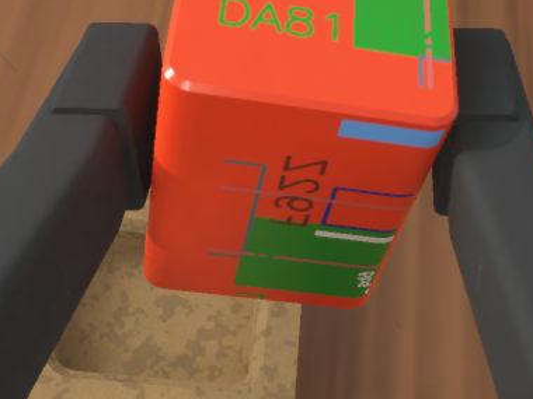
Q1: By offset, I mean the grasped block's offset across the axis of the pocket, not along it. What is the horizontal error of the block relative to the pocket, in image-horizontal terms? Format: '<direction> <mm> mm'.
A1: right 14 mm
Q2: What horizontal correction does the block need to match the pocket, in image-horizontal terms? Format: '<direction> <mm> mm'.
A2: left 14 mm
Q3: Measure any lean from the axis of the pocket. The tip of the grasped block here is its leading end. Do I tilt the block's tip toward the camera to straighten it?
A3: No.
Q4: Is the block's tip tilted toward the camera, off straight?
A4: Yes.
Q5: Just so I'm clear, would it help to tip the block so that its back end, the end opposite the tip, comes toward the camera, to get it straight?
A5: Yes
